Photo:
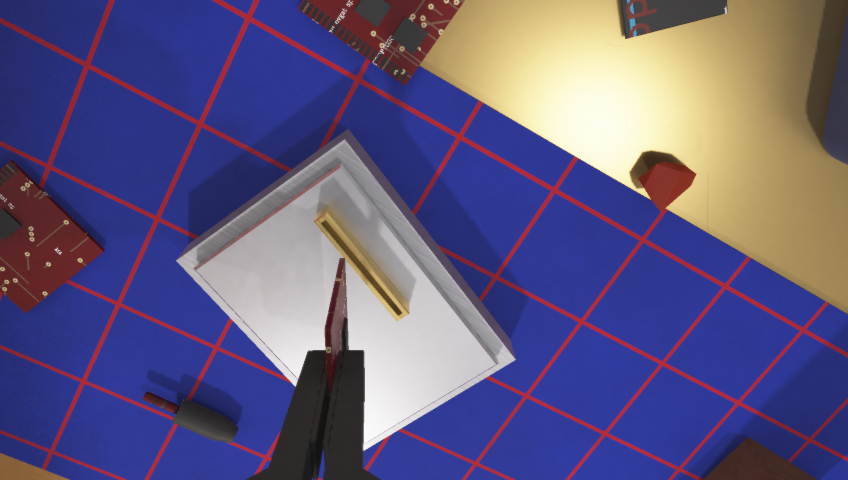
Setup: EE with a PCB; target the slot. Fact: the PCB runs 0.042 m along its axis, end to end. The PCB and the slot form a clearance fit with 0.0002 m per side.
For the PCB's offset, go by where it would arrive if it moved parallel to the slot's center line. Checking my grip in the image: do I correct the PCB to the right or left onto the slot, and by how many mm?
Right, 3.2 mm

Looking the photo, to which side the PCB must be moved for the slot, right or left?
Right

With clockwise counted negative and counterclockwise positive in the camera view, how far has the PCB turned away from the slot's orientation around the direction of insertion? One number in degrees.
-36°

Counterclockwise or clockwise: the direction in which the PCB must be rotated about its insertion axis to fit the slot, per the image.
counterclockwise

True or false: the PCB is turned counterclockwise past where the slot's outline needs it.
False

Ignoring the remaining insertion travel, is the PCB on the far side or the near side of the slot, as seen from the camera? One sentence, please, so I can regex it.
It is on the far side.

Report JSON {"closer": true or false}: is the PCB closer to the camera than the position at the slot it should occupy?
{"closer": false}

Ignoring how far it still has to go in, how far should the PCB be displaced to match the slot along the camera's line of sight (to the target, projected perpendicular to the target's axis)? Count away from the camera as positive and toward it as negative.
-9.7 mm
